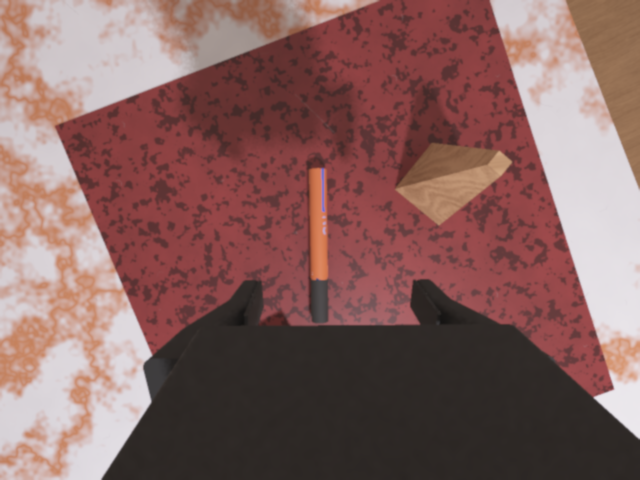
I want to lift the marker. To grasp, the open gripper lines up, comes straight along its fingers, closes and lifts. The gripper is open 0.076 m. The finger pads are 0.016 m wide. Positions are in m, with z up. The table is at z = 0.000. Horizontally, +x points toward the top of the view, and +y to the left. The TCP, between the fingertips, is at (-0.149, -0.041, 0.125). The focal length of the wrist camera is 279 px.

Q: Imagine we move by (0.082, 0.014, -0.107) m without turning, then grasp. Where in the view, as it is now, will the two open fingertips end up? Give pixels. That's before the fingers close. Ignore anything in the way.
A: (270, 170) and (356, 170)

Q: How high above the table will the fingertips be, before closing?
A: 0.017 m

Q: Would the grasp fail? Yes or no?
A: Yes

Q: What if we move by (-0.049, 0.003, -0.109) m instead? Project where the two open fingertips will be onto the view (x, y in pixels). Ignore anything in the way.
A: (284, 316) and (367, 316)

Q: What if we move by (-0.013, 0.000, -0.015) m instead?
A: (268, 310) and (401, 309)

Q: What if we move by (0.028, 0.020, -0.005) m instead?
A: (226, 239) and (371, 238)

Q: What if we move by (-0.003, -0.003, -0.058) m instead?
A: (283, 277) and (388, 276)

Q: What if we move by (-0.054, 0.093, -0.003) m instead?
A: (91, 393) and (234, 391)

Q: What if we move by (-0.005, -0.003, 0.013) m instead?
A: (264, 310) and (427, 309)

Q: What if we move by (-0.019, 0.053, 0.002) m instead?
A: (157, 332) and (307, 331)
